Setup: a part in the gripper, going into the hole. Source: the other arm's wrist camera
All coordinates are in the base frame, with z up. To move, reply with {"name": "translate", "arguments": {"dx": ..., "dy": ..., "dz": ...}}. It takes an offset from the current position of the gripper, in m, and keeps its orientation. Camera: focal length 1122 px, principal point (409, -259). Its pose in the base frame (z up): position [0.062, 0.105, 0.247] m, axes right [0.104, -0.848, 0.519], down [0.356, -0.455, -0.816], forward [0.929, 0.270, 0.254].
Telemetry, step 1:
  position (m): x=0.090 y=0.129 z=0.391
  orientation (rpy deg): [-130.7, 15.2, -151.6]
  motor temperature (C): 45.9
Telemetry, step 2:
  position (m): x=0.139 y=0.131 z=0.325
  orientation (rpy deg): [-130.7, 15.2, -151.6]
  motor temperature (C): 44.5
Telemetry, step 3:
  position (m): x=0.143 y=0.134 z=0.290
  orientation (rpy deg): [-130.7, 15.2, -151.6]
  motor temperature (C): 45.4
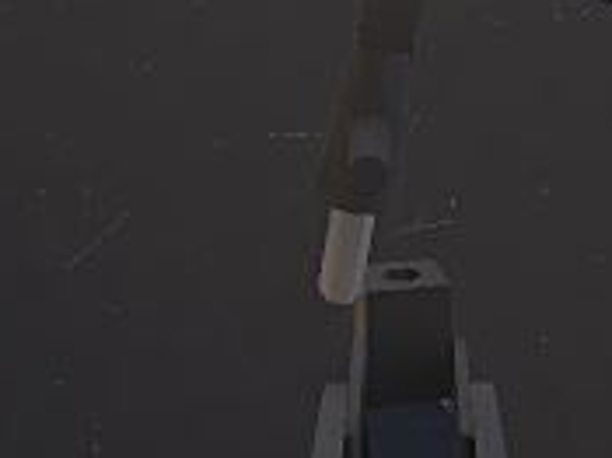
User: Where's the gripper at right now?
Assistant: x=0.143 y=0.134 z=0.290

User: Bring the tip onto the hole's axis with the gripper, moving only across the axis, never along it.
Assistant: {"name": "translate", "arguments": {"dx": 0.014, "dy": -0.002, "dz": 0.005}}

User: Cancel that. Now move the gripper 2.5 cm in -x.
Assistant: {"name": "translate", "arguments": {"dx": -0.025, "dy": 0.000, "dz": 0.000}}

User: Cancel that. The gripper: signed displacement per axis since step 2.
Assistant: x=0.004 y=0.003 z=-0.035
